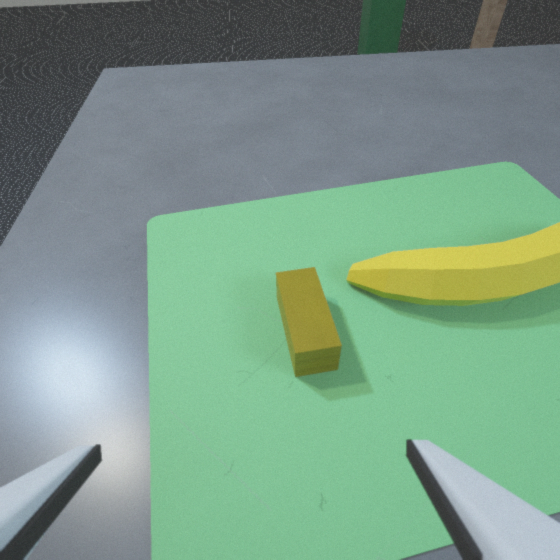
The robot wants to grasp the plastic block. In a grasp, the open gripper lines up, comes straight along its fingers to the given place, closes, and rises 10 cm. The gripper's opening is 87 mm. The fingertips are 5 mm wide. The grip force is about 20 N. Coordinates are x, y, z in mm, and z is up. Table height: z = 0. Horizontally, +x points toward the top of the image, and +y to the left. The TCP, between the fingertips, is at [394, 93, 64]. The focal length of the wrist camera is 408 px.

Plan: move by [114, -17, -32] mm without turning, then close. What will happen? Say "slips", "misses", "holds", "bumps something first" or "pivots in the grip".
misses

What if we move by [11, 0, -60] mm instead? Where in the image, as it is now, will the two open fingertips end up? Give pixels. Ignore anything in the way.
[159, 478] and [370, 475]

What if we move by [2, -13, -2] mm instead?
[150, 449] and [447, 444]

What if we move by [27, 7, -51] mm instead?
[145, 433] and [350, 429]

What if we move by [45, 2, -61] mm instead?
[170, 405] and [354, 402]

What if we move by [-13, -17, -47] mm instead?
[185, 540] and [436, 537]

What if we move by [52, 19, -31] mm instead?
[119, 357] and [321, 353]

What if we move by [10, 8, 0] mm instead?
[84, 420] and [371, 415]
